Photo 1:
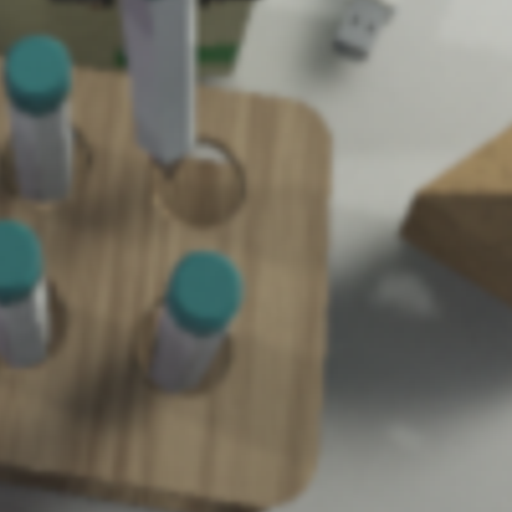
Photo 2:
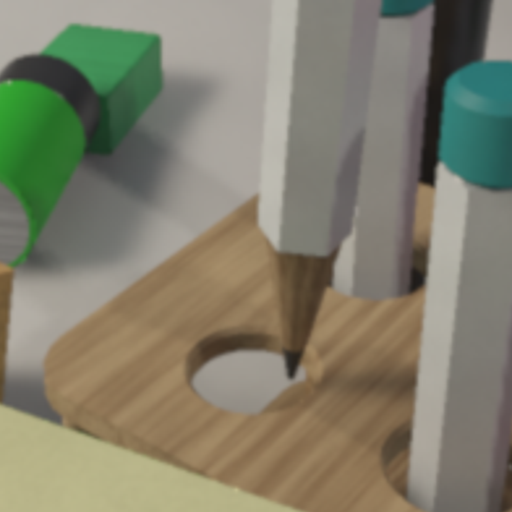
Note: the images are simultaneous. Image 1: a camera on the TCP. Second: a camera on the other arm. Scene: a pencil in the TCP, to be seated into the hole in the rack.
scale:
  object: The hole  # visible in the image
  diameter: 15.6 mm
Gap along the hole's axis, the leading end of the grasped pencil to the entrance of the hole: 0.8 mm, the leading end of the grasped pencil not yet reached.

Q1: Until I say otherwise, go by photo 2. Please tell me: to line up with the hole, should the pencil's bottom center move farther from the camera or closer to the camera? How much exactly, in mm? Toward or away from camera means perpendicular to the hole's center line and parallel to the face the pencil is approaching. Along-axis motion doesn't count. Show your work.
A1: Photo 2: bottom at (291, 376), hole at (253, 367)
Photo 1: bottom at (169, 179), hole at (198, 181)
Let g be the gap along the axis, d the offset away from photo 2's camera, and s the offset to the right in photo 2
s ≈ 4.6 mm
In photo 2 it looks -1.1 mm out along the axis: 0.77 g + 0.64 d - 0.01 s = -1.1
In photo 1 it looks -1.2 mm out along the axis: 0.28 g - 0.68 d - 0.67 s = -1.2
Solving: g = 0.7 mm, d = -2.5 mm
=> 2.5 mm farther
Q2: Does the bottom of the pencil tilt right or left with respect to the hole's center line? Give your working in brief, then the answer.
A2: Bottom at (291, 376)
30 mm back along its center line: (310, 173)
If it were straight, that would be at (296, 161)
The difference has a component of 13.5 px right
At about 9.44 px/mm, that's 13.5 / 9.44 = 1.4 mm
Its back end leans asin(1.4 / 30) = 3° that way, so its bottom points left
=> left
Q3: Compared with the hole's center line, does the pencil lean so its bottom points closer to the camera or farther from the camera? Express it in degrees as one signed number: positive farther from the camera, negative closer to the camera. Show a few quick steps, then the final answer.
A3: If it were straight, the pencil would be seen about 50° from end-on
It's seen about 46° from end-on
Its back end leans 50 - 46 = 4° closer to the camera, so its bottom points farther from the camera
=> 4
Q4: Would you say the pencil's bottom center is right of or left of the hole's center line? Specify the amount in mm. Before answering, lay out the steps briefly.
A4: Bottom at (291, 376), hole at (253, 367)
Gap along the axis ≈ 0.8 mm
Pushed straight in, it lands at (290, 381)
Its miss has a component of 38.0 px right
Scale that way ≈ 8.26 px/mm
Offset = 38.0 / 8.26 = 4.6 mm
=> 4.6 mm right
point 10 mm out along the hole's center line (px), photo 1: (203, 165)
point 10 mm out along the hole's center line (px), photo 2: (253, 301)
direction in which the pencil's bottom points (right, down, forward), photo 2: [-0.01, 0.80, 0.60]
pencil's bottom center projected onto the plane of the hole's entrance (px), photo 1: (169, 180)
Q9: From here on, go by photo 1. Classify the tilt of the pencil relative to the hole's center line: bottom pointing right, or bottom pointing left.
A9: right
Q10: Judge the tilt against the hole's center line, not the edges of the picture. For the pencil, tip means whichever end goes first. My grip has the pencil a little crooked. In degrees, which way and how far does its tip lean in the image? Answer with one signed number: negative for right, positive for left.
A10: -5°
